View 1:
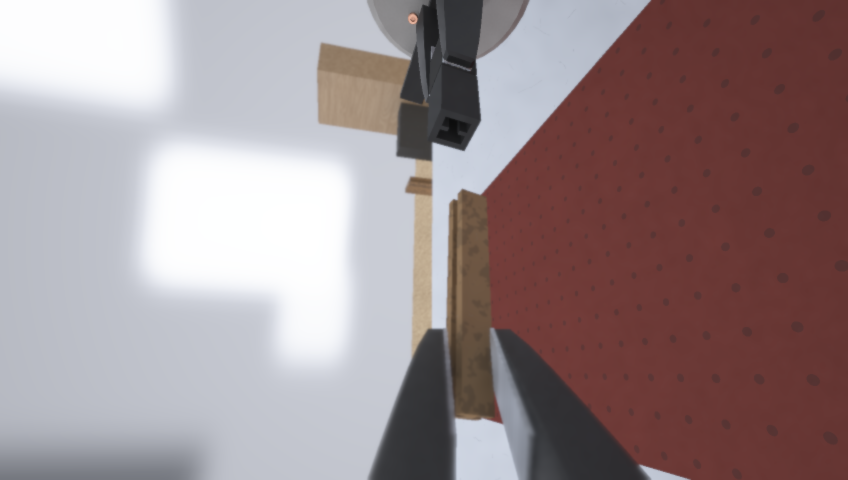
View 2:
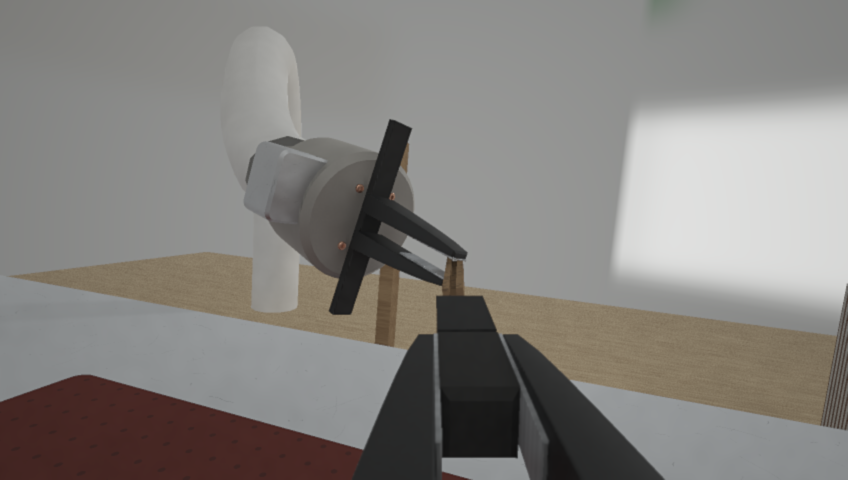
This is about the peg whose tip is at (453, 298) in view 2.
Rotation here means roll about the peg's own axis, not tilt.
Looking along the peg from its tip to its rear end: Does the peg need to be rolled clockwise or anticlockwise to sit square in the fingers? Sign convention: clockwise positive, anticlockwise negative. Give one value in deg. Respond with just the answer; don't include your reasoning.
+25.7
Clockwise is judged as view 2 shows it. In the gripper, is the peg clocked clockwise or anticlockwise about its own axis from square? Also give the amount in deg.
Anticlockwise, 25.7°
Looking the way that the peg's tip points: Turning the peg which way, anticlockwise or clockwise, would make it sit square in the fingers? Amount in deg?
Anticlockwise, 25.7°
